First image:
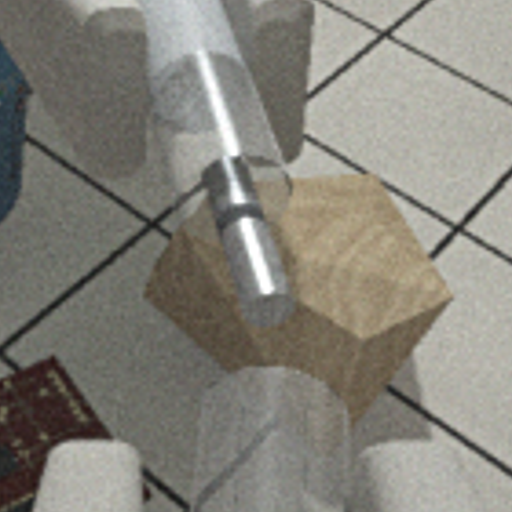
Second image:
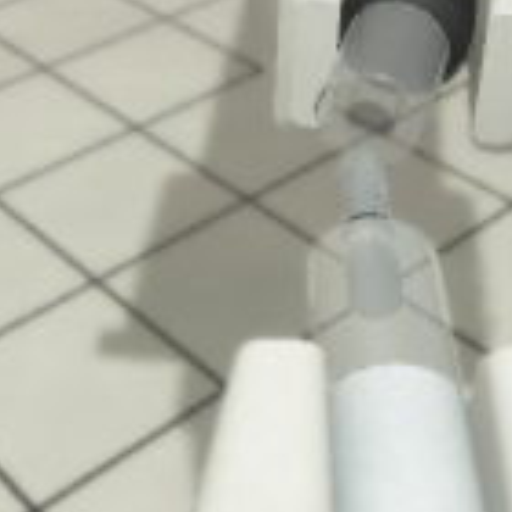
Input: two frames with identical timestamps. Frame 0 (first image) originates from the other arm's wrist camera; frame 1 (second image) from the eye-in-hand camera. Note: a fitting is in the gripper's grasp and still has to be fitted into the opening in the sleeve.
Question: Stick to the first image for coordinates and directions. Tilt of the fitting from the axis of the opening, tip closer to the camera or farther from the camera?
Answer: farther
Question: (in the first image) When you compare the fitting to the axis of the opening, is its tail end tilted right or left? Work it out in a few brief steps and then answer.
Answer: Tip at [269, 310]
30 mm back along its center line: [186, 55]
If it were straight, that would be at [285, 60]
The difference has a component of 98.3 px left
At about 11.4 px/mm, that's 98.3 / 11.4 = 8.6 mm
Its tail end leans asin(8.6 / 30) = 17° that way, so its tip points right
So: left
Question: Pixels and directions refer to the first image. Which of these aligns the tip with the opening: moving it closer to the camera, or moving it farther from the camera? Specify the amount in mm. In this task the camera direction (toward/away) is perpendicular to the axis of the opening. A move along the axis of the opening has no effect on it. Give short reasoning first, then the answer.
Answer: The first image: tip at [269, 310], opening at [274, 410]
The second image: tip at [359, 169], opening at [369, 122]
Let g be the gap along the axis, d the offset away from the first image's camera, and s the offset to the right in the first image
s ≈ -0.7 mm
In the first image it looks 6.8 mm out along the axis: 0.78 g - 0.62 d = 6.8
In the second image it looks 3.7 mm out along the axis: 0.59 g + 0.8 d + 0.12 s = 3.7
Solving: g = 7.9 mm, d = -1.1 mm
So: 1.1 mm farther
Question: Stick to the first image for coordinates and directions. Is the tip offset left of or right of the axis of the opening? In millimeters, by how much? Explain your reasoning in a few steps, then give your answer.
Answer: Tip at [269, 310], opening at [274, 410]
Gap along the axis ≈ 7.8 mm
Pushed straight in, it lands at [263, 398]
Its miss has a component of 11.4 px left
Scale that way ≈ 15.57 px/mm
Offset = 11.4 / 15.57 = 0.7 mm
So: 0.7 mm left
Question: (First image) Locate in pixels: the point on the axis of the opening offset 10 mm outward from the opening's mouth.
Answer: [280, 298]
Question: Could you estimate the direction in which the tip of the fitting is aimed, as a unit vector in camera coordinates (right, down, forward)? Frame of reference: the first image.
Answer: [0.11, 0.61, -0.79]
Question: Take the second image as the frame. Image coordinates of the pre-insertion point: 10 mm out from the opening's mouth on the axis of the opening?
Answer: [342, 194]
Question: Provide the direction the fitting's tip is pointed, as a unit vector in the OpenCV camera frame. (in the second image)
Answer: [0.01, -0.50, 0.87]
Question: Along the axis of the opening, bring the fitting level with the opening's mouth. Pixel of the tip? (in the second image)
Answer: [379, 114]
